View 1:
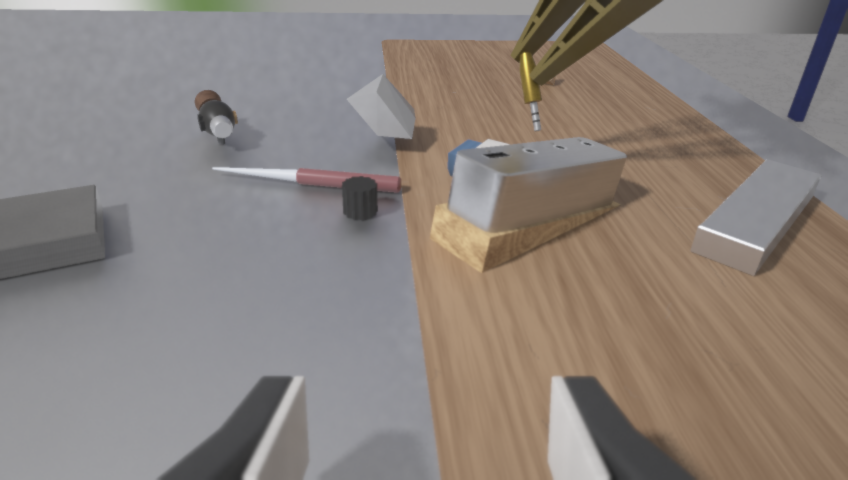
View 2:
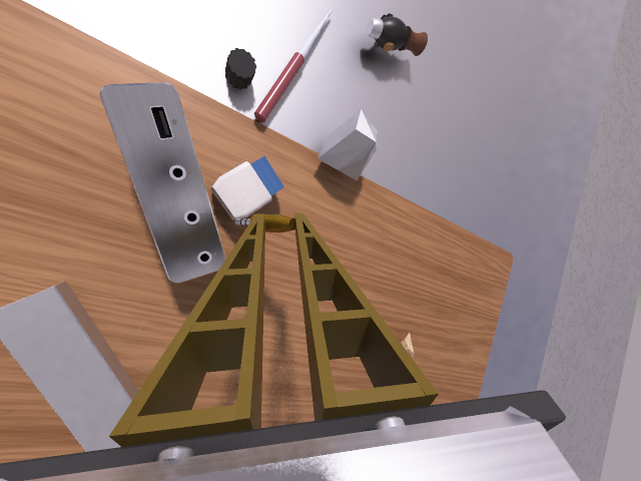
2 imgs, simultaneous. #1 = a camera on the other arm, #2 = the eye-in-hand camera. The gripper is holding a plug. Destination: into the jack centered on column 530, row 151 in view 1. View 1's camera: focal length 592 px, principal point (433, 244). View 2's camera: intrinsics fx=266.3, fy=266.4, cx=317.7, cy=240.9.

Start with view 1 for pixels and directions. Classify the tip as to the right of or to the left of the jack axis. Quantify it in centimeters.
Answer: right, 0.13 cm
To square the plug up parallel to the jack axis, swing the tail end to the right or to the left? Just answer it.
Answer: right
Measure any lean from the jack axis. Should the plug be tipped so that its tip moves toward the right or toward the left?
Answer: Its tip should move toward the left.
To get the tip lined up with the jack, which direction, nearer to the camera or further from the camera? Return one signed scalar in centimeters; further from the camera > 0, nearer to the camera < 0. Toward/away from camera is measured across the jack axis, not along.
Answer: -3.45
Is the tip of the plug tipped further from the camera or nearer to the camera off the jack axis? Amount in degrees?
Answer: nearer, 20°
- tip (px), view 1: (537, 131)
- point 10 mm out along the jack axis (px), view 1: (535, 128)
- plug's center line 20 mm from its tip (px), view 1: (531, 89)
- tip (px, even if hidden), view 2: (237, 222)
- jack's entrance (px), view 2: (177, 172)
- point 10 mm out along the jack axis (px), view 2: (177, 172)
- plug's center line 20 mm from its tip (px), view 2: (265, 223)
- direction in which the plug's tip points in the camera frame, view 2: [-0.84, -0.07, 0.54]
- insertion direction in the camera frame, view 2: [-0.46, -0.22, 0.86]
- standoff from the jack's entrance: 0.08 cm
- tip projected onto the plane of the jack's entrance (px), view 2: (236, 221)
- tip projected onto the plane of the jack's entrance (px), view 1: (537, 132)
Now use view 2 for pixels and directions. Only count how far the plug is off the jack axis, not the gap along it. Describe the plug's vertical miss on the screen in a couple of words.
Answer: Too far down
